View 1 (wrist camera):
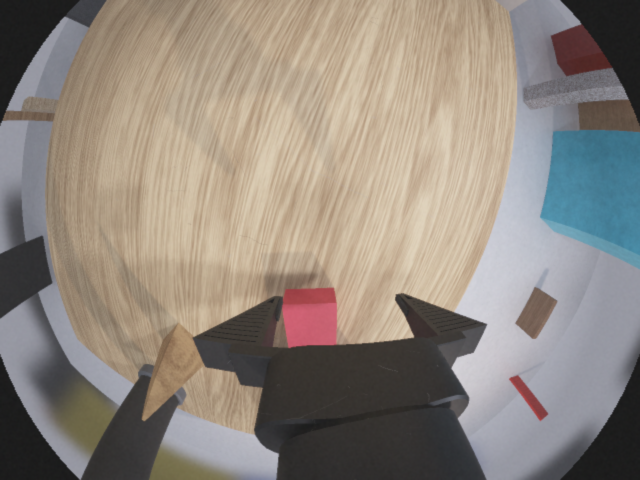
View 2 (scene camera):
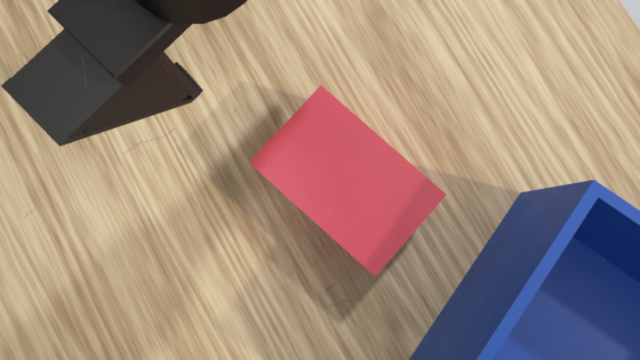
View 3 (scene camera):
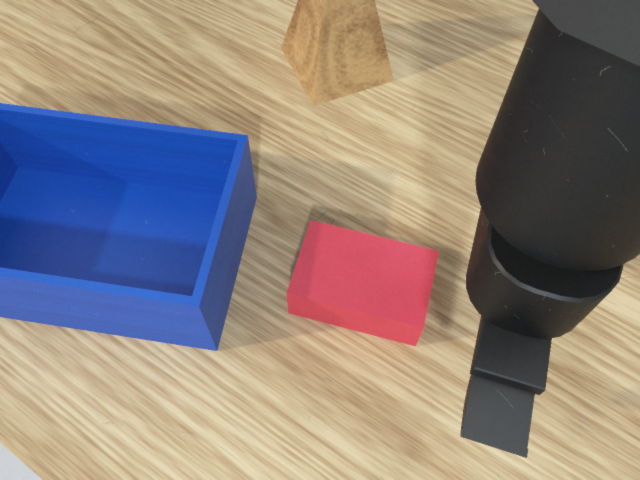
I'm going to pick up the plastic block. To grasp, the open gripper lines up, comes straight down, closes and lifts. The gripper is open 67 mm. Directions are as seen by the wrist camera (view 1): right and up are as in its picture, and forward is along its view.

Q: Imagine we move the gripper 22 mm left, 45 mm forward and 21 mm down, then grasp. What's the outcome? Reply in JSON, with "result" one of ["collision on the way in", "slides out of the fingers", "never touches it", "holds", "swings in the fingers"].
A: {"result": "holds"}
